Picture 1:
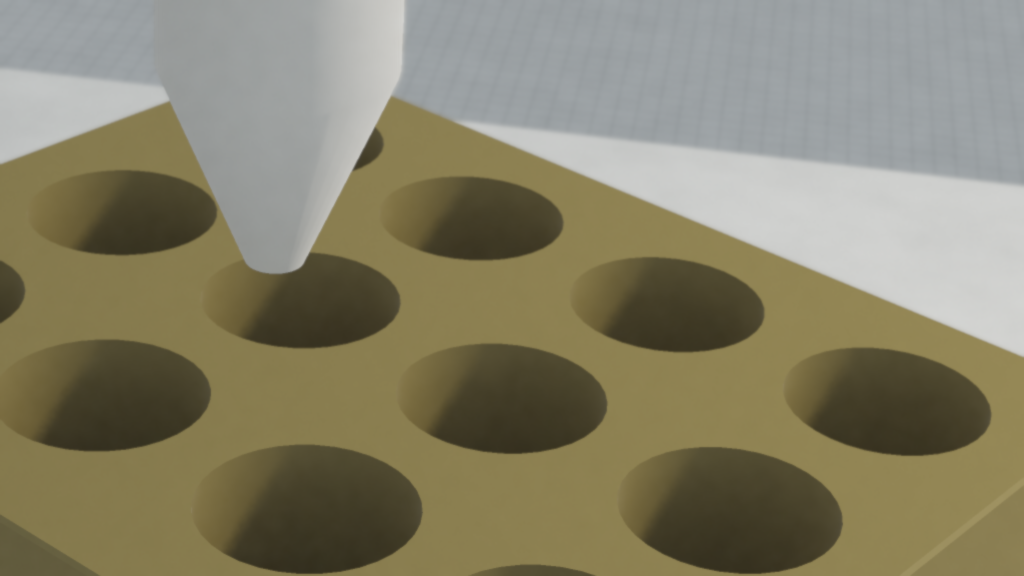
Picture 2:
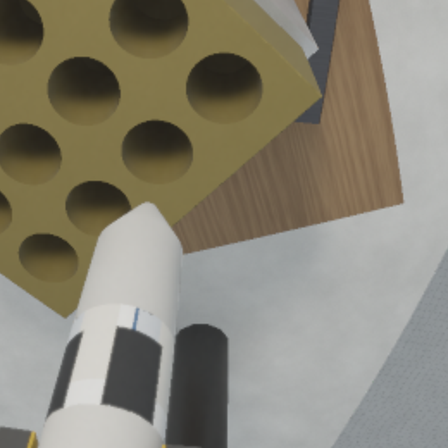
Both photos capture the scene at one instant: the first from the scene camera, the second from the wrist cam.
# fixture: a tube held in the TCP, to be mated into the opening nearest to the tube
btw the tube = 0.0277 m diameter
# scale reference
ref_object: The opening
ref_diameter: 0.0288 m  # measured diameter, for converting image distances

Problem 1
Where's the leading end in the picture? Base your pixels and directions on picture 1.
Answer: [274, 259]
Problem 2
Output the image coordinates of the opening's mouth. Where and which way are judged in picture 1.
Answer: [307, 506]
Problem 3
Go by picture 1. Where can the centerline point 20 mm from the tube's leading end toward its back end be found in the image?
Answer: [277, 104]
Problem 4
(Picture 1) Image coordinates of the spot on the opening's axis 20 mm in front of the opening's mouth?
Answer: [311, 368]
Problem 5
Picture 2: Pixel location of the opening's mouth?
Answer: [157, 153]
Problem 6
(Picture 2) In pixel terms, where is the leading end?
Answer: [148, 210]
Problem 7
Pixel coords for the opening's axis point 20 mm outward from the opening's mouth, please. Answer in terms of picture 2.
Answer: [151, 178]
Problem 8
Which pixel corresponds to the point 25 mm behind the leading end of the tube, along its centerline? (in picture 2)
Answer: [139, 253]
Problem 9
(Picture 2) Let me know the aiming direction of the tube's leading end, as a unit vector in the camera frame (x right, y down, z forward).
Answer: [0.08, -0.54, 0.84]
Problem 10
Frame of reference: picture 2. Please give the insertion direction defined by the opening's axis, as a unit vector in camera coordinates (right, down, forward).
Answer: [0.08, -0.54, 0.84]
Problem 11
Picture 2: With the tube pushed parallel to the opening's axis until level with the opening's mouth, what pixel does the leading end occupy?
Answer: [157, 163]
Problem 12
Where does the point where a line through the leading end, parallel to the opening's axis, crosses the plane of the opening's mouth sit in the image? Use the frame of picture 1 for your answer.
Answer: [269, 506]
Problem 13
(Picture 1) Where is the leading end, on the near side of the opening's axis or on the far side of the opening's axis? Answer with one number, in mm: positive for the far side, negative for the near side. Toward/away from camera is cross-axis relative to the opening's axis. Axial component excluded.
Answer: 0
